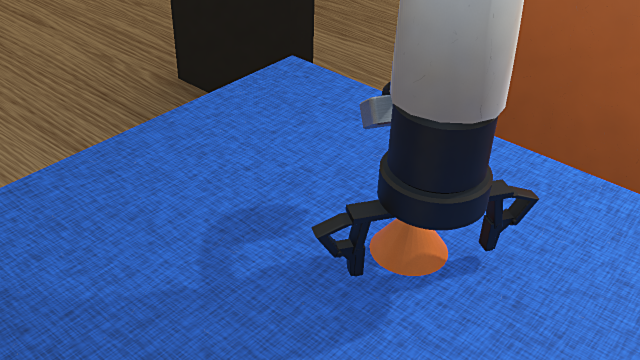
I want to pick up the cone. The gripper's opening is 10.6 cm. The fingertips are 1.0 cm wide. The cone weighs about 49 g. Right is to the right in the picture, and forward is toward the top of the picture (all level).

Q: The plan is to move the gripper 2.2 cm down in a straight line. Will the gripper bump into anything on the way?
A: Yes
